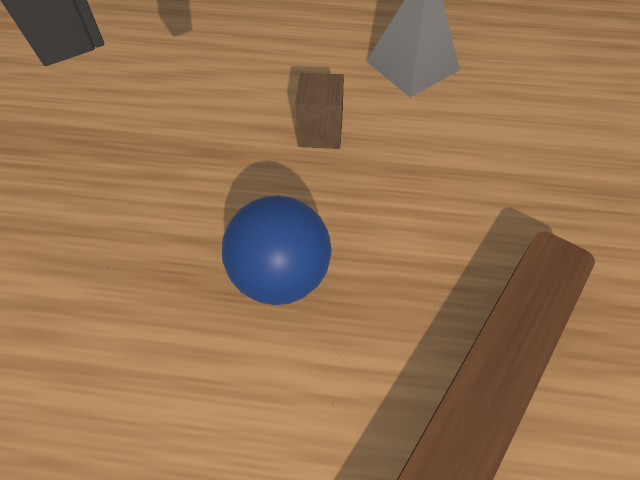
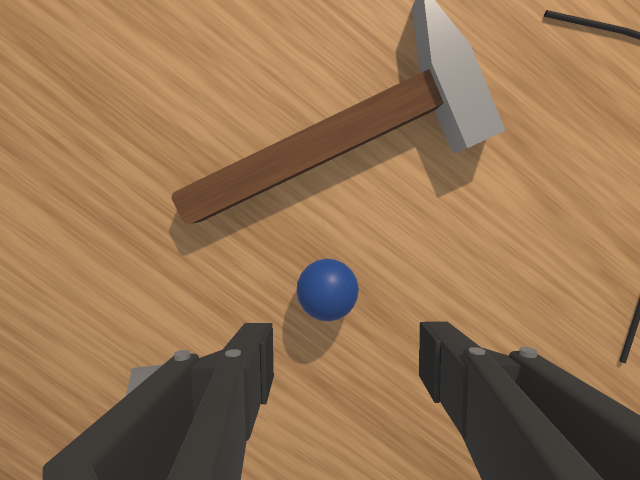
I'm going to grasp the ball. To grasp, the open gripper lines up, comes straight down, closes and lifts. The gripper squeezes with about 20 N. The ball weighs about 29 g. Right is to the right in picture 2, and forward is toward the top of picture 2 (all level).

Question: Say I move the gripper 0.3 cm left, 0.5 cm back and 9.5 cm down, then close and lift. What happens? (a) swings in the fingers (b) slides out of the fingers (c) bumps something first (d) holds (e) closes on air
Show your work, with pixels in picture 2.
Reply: Open fingertips: [286, 299] and [374, 299]
Their height above the table: 4.9 cm
Way in: clear.
Between the pads: nothing. They close 0.4 cm short of it.
Answer: e

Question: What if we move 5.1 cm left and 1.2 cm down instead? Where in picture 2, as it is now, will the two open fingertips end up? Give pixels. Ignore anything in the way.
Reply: [159, 338] and [294, 337]

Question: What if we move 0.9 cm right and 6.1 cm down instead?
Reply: [302, 306] and [405, 305]

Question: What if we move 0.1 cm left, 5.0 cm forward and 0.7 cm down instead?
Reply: [270, 224] and [413, 223]

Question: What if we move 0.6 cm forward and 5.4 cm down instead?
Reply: [285, 300] and [392, 299]

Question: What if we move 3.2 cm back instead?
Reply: [274, 426] and [416, 425]

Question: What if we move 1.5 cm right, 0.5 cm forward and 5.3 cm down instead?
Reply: [313, 301] and [420, 300]

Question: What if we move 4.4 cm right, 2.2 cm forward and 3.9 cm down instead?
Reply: [371, 276] and [487, 275]

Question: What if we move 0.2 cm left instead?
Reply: [267, 349] and [413, 348]
